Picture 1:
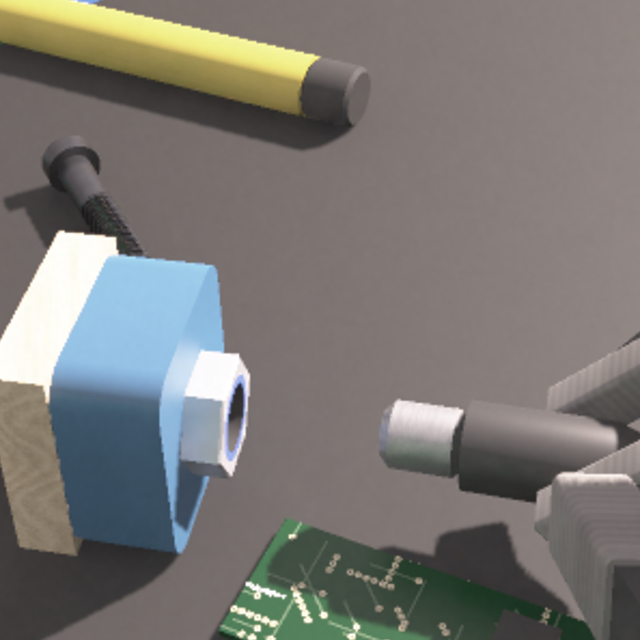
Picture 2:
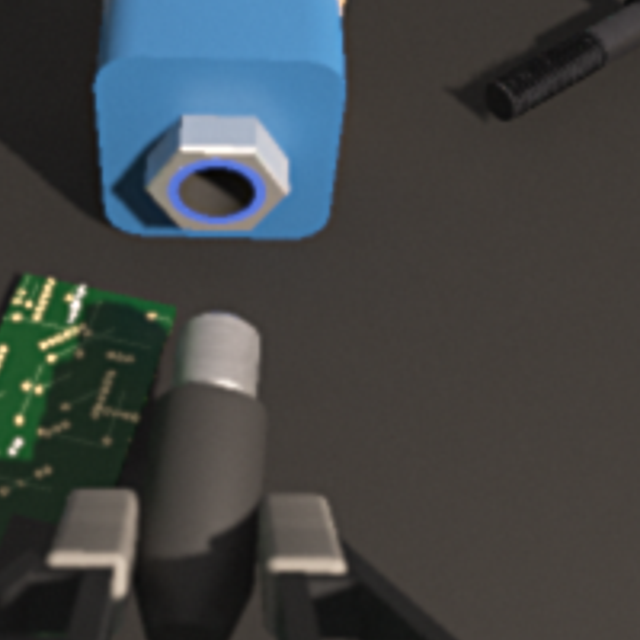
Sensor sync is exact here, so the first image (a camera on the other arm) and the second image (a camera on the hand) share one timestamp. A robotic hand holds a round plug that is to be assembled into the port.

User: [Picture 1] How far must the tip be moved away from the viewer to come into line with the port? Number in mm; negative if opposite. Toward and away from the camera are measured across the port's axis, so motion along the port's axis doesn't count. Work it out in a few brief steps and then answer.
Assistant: Picture 1: tip at (384,432), port at (235,417)
Picture 2: tip at (219,329), port at (217,192)
Let g be the gap along the axis, d the offset away from picture 1's camera, and s the offset downward in picture 1
s ≈ -0.7 mm
In picture 1 it looks 24.9 mm out along the axis: 0.98 g + 0.21 d = 24.9
In picture 2 it looks 0.9 mm across the axis (right is positive): 0.69 d - 0.73 s = 0.9
Solving: g = 25.3 mm, d = 0.6 mm
Answer: -0.6
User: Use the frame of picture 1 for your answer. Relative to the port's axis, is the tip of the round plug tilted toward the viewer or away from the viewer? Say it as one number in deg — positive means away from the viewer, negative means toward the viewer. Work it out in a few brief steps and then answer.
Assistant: If it were straight, the round plug would be seen about 84° from end-on
It's seen about 79° from end-on
Its back end leans 84 - 79 = 5° toward the viewer, so its tip points away from the viewer
Answer: 5
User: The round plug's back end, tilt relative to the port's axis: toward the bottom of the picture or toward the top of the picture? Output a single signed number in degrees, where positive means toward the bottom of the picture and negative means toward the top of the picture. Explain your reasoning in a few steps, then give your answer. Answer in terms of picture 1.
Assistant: Tip at (384,432)
30 mm back along its center line: (564,460)
If it were straight, that would be at (565,455)
The difference has a component of 4.7 px toward the bottom of the picture
At about 6.23 px/mm, that's 4.7 / 6.23 = 0.8 mm
Its back end leans asin(0.8 / 30) = 2° that way, so its tip points toward the top of the picture
Answer: 2
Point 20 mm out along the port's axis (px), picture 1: (351,432)
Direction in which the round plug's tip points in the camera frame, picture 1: [-0.96, -0.11, 0.28]
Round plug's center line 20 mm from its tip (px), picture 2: (206,454)
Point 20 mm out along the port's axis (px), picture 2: (214,299)
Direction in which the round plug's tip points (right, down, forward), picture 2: [0.08, -0.77, 0.64]
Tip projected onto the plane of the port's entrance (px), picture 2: (222,191)
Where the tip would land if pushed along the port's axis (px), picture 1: (236,413)
